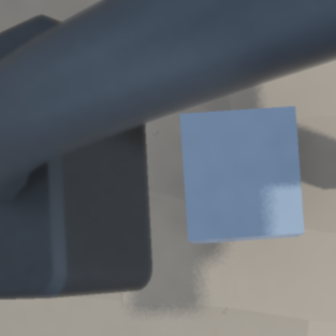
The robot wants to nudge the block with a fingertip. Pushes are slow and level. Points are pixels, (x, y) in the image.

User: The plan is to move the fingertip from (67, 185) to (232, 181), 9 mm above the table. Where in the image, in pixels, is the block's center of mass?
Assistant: (242, 179)

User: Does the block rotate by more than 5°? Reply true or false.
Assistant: false
